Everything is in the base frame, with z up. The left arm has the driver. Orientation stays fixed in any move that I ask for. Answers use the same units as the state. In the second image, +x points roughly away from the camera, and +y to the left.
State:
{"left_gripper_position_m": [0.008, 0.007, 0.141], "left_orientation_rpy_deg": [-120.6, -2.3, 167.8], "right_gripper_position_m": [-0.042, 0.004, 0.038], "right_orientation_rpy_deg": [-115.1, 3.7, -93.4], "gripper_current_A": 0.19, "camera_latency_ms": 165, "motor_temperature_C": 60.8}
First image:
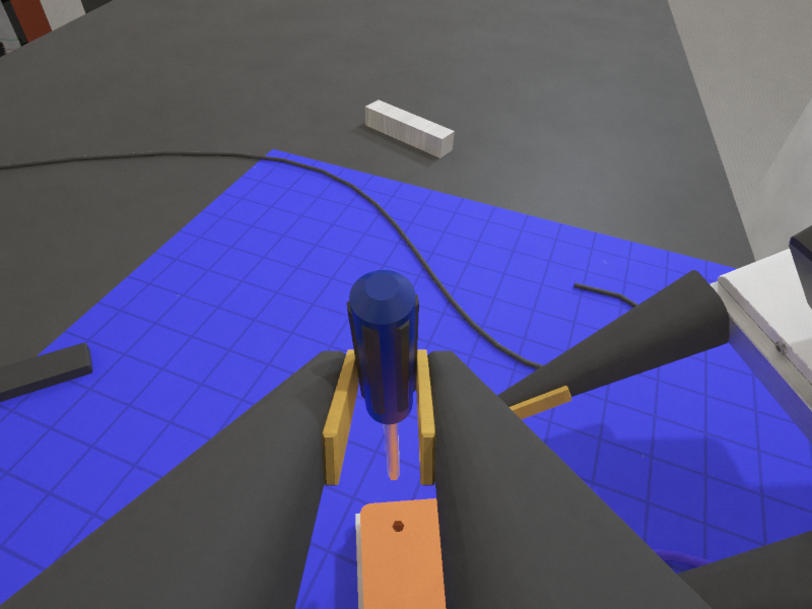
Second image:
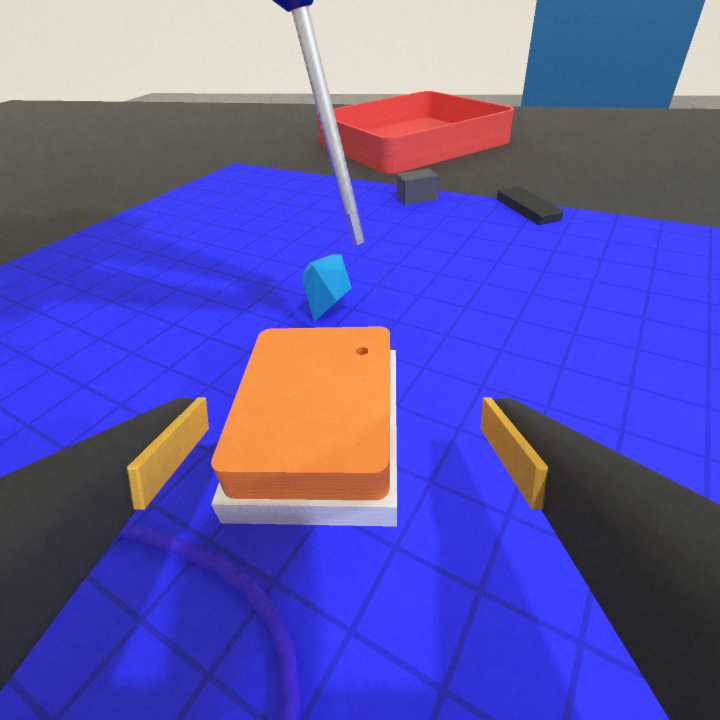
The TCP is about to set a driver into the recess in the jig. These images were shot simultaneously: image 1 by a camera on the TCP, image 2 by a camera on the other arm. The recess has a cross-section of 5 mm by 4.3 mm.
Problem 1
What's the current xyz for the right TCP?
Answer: [-0.042, 0.004, 0.038]

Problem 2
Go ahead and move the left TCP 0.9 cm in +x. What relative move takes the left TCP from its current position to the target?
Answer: [0.009, 0.000, 0.000]

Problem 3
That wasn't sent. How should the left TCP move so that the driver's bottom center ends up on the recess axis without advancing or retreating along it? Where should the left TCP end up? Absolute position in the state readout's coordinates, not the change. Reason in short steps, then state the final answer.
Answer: Now at [0.008, 0.007, 0.141]
Move by [-0.002, 0.002, 0.000]
x: 0.008 - 0.002 = 0.006
y: 0.007 + 0.002 = 0.009
z: 0.141 + 0.000 = 0.141
=> [0.006, 0.009, 0.141]

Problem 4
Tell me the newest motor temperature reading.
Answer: 60.8 C
